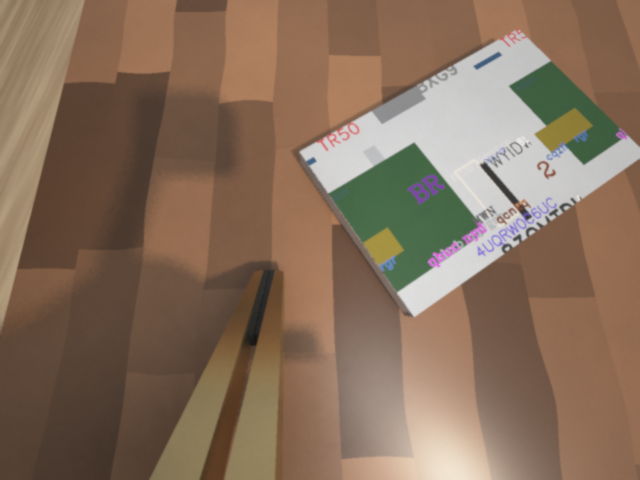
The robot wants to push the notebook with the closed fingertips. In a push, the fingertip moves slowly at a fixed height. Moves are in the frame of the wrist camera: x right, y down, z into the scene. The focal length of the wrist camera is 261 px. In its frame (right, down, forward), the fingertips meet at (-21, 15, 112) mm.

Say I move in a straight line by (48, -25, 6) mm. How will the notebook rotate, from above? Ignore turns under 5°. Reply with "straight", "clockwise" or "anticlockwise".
straight
